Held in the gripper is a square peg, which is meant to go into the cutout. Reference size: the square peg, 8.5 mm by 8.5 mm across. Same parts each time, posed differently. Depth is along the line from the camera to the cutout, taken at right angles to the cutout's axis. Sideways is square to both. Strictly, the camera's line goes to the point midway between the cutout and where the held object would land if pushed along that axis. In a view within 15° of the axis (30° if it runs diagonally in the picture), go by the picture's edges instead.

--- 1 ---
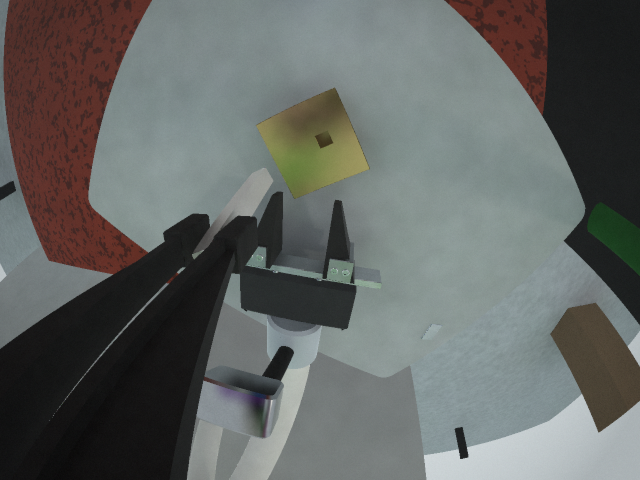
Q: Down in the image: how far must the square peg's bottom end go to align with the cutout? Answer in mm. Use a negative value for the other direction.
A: -10.9
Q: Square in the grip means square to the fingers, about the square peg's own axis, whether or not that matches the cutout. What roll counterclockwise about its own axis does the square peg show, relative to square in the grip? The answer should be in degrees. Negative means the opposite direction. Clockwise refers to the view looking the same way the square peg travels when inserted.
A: 26
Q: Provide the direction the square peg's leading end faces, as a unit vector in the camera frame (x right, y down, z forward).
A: [0.12, -0.61, 0.78]
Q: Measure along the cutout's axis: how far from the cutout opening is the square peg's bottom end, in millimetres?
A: Unclear from nearly end-on: about 36 to 55 mm. A look from the side would help.

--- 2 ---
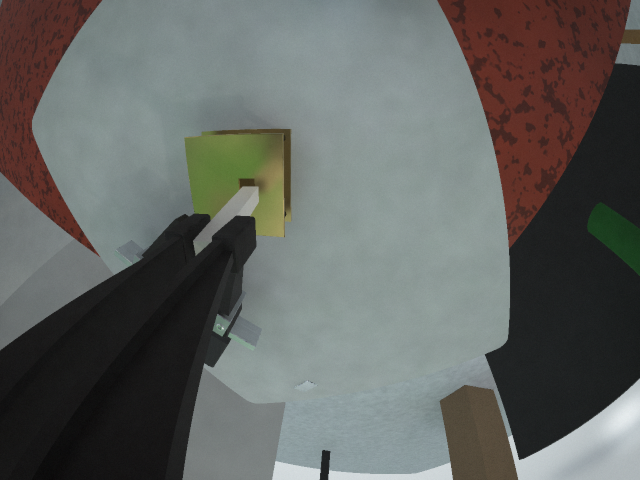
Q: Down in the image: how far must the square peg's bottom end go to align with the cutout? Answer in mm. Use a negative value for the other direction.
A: -2.0
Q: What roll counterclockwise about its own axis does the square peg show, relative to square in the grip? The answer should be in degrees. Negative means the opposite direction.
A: -1
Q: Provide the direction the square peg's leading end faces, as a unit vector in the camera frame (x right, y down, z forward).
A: [-0.02, -0.44, 0.90]
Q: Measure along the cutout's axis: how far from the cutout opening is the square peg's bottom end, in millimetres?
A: 6.8 mm

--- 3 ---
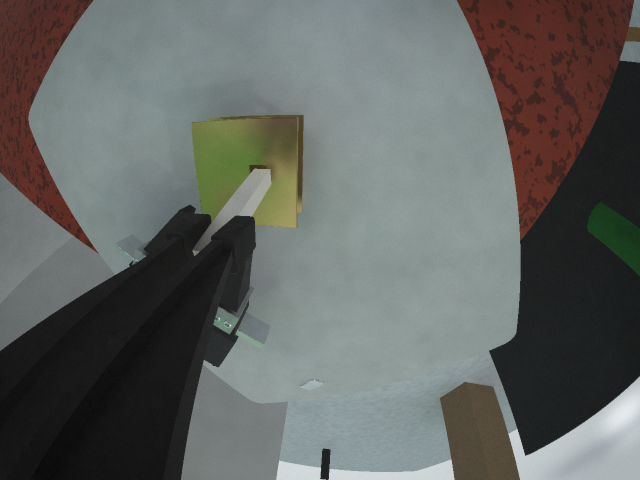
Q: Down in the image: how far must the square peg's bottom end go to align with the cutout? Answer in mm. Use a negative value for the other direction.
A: -0.4
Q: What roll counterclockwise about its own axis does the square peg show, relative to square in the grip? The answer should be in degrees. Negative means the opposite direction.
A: 0
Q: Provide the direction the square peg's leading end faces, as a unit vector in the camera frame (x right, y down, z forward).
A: [0.12, -0.61, 0.78]
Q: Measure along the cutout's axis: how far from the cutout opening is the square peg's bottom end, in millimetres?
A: 3.6 mm

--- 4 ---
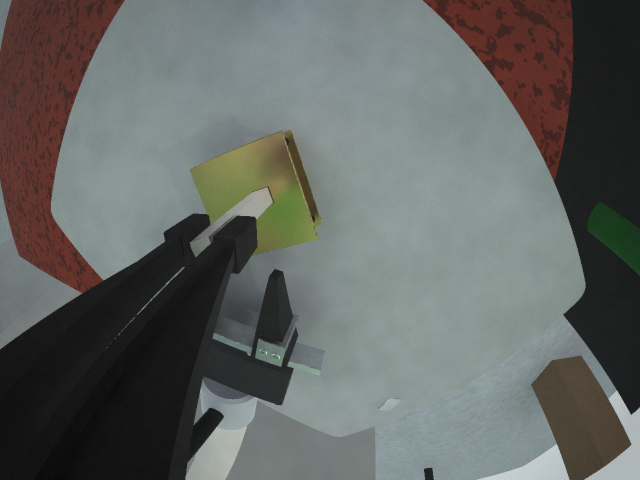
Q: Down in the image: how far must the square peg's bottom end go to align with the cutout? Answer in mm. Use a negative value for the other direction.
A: 0.1
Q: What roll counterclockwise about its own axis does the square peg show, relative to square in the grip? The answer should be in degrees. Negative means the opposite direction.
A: 20
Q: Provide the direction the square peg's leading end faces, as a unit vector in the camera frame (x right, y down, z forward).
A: [0.10, -0.41, 0.91]
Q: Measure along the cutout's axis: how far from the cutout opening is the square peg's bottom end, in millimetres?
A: 0.2 mm

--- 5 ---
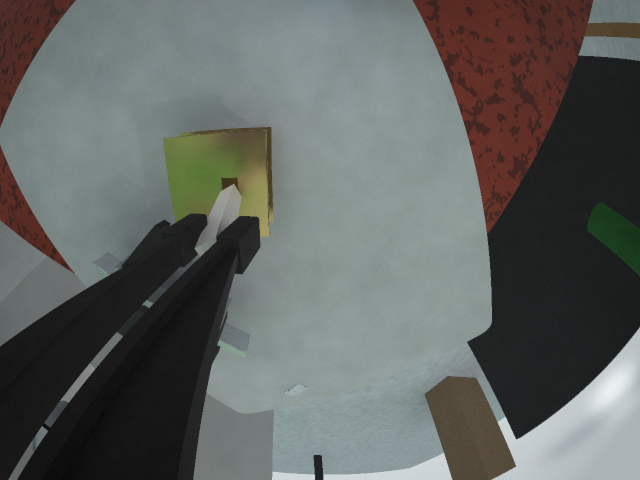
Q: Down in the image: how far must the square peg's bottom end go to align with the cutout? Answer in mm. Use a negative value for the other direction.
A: -3.6
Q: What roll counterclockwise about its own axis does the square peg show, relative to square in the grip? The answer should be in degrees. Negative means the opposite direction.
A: 26
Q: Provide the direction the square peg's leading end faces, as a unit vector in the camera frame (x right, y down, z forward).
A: [-0.22, -0.44, 0.87]
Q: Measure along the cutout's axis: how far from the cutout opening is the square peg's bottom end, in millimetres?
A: 2.7 mm

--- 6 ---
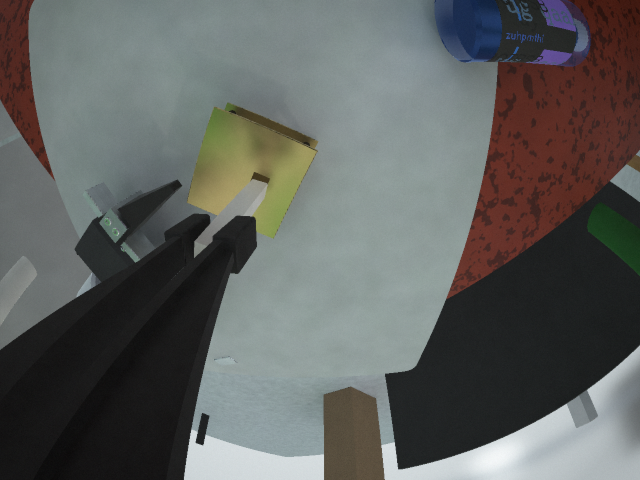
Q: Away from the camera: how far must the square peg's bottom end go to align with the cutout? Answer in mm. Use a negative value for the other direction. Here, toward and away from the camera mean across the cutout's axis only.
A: -0.5
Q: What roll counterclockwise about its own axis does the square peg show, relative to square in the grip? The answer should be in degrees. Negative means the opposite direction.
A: -15
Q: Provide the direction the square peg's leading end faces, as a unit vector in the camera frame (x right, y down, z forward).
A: [0.06, -0.50, 0.86]
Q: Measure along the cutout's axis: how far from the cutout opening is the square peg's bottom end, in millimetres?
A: 5.5 mm

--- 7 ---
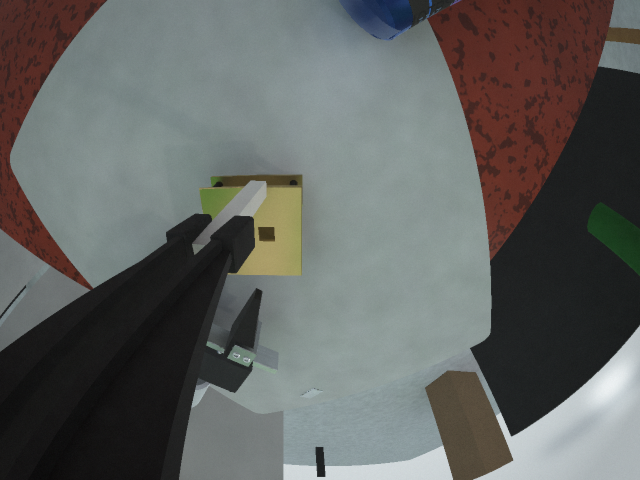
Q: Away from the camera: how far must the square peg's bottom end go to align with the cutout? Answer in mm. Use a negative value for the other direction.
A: 27.5
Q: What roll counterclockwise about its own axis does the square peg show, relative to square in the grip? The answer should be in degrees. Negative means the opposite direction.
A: -1
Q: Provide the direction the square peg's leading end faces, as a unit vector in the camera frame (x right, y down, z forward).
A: [0.06, -0.50, 0.86]
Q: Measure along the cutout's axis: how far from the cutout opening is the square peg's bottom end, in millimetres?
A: 4.0 mm

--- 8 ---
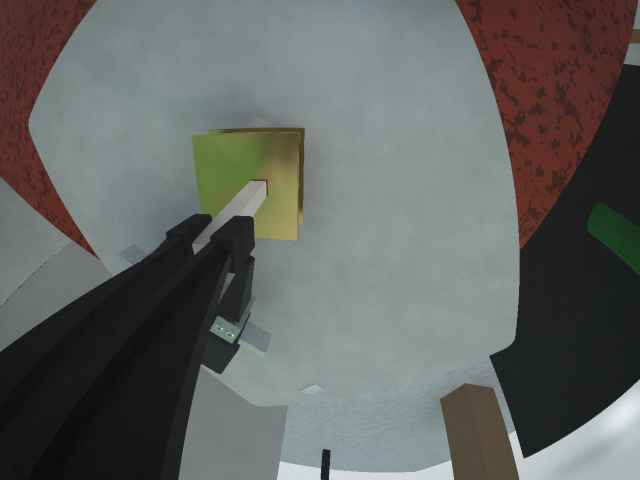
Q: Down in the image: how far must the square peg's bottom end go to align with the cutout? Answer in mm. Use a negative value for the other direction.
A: 0.0
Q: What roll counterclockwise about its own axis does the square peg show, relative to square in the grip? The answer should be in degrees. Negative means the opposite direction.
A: 0
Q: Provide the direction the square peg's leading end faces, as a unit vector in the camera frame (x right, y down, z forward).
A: [0.06, -0.50, 0.86]
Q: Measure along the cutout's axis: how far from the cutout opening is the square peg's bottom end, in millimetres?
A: 0.9 mm
